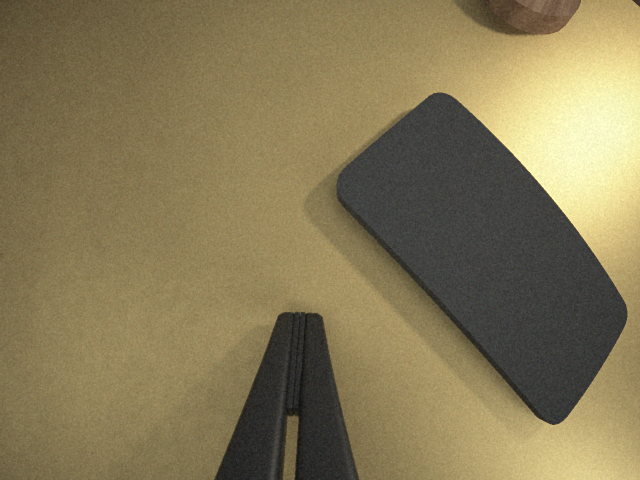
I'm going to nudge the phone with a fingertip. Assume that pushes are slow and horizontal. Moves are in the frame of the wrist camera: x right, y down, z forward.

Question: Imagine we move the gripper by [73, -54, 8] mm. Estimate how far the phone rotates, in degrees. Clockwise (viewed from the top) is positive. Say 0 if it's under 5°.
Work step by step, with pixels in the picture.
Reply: The push goes from [300, 317] to [470, 184].
In the picture, it goes mostly right.
The center of mass is at [511, 260].
The push's line passes above the center of mass.
Pushing right, above the center of mass, turns it clockwise.
Answer: 29

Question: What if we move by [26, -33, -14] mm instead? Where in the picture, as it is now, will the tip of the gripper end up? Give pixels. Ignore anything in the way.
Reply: [374, 230]

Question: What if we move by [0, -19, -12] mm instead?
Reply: [298, 271]

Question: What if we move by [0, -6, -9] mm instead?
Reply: [299, 306]

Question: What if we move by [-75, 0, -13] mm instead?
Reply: [112, 314]
